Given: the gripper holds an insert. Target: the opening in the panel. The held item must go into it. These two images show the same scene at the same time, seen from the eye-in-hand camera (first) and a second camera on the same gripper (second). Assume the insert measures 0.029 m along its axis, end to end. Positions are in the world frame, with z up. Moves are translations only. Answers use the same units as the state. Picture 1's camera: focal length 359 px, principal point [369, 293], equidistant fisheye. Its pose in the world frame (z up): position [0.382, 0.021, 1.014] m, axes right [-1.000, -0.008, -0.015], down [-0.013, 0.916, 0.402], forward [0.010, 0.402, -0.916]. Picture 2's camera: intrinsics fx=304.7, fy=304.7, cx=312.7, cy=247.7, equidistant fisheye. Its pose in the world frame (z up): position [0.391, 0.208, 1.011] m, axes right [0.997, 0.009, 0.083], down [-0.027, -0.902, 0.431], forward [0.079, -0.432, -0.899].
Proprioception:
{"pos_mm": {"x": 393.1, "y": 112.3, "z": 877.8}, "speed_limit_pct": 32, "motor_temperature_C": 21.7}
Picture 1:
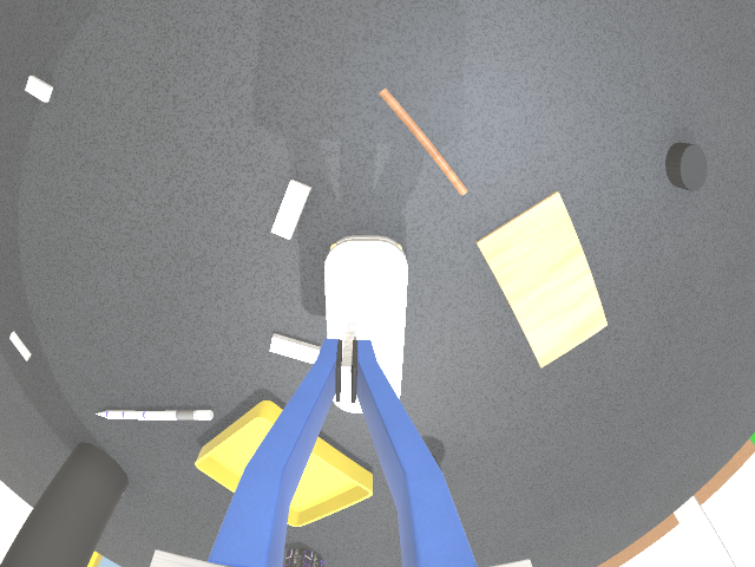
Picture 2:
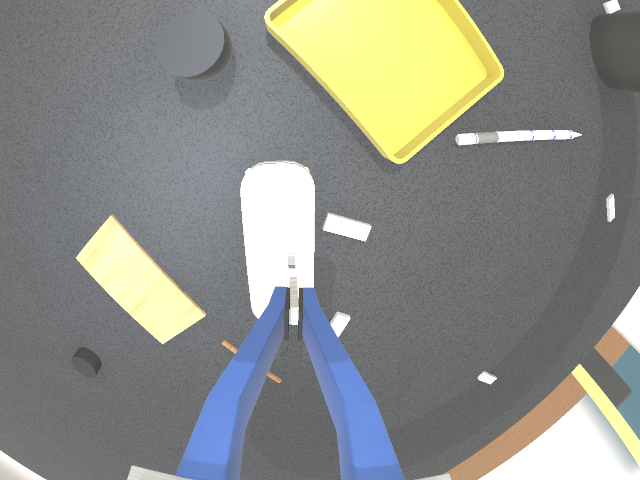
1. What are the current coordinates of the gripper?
{"x": 393.1, "y": 112.3, "z": 877.8}
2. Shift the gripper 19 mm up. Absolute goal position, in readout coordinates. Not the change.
{"x": 393.1, "y": 112.3, "z": 896.8}
